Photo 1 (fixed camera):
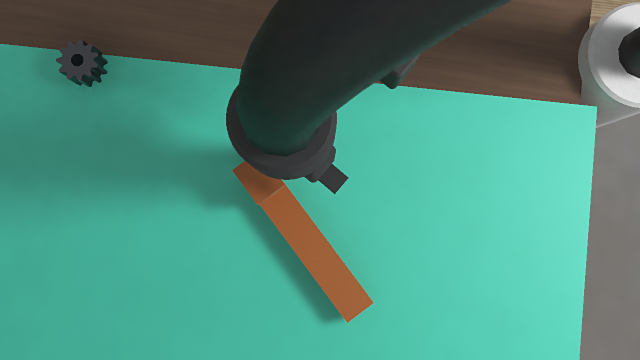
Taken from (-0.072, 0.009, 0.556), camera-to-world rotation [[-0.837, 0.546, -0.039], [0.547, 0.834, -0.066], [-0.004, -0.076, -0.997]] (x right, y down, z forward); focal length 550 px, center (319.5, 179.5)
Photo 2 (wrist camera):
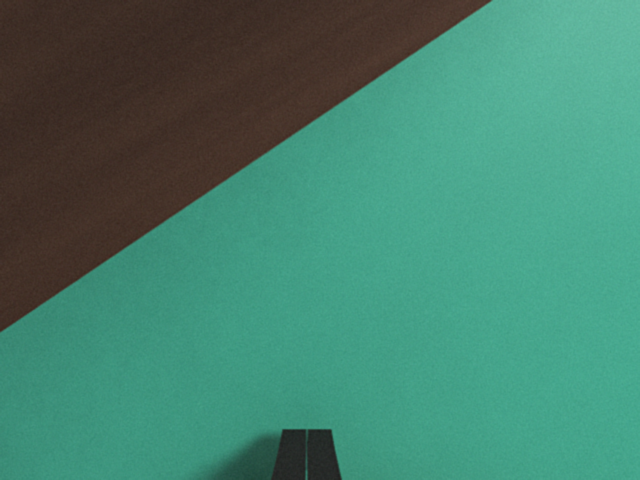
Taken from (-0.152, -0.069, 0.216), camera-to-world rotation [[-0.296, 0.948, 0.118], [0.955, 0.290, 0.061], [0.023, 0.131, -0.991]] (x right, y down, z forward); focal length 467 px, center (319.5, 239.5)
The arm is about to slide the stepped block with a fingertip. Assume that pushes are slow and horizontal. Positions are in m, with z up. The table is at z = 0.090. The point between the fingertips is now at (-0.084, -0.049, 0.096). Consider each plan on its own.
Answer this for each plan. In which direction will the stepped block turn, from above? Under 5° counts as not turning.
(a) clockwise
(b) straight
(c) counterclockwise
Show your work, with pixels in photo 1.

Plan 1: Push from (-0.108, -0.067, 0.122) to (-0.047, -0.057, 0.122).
Center of mass: (295, 224)
Path: (306, 117) to (249, 168)
Looking along the push, its line passes 0.057 m right of the center of mass.
Pushing on the right turns it counterclockwise.
Answer: c

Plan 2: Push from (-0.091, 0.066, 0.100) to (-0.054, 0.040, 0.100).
Center of mass: (295, 224)
Path: (378, 267) to (324, 265)
Looking along the push, its line passes 0.033 m left of the center of mass.
Pushing on the left turns it clockwise.
Answer: a

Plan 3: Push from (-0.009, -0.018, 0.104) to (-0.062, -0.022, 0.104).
Center of mass: (295, 224)
Path: (238, 236) to (291, 197)
Looking along the push, its line passes 0.020 m left of the center of mass.
Pushing on the left turns it clockwise.
Answer: a

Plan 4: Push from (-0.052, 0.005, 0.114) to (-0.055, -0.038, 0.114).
Center of mass: (295, 224)
Path: (298, 231) to (271, 184)
The line of the push goes through the center of mass.
That leaves almost no lever to turn it.
Answer: b

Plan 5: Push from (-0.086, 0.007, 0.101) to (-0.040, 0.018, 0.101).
Center of mass: (295, 224)
Path: (334, 210) to (294, 251)
Looking along the push, its line passes 0.015 m left of the center of mass.
Pushing on the left turns it clockwise.
Answer: a

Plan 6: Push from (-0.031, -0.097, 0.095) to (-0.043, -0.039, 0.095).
Center of mass: (295, 224)
Path: (212, 143) to (261, 192)
Looking along the push, its line passes 0.002 m right of the center of mass.
That leaves almost no lever to turn it.
Answer: b
